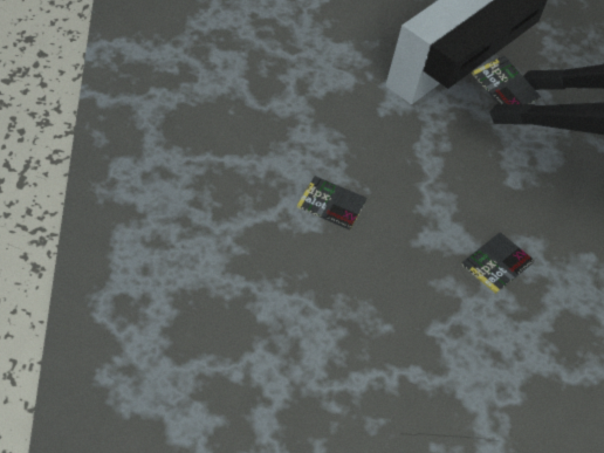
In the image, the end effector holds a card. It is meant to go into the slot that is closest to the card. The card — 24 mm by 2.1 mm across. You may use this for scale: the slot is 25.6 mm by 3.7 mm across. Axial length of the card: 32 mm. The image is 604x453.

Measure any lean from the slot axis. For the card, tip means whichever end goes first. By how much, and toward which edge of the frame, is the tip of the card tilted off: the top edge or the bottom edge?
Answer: 13.3° toward the top edge
